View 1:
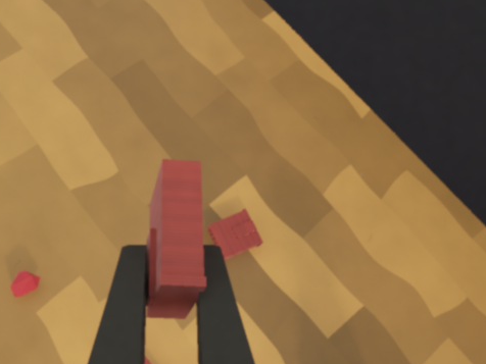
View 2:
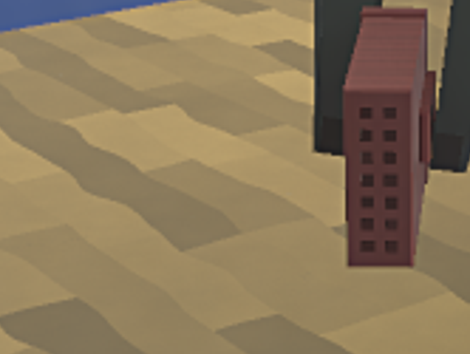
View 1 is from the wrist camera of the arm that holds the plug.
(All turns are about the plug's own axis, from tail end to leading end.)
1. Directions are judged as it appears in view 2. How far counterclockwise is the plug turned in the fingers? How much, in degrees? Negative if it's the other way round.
+8.2

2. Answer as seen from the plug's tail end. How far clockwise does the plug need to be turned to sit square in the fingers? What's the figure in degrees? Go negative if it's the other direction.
-8.2
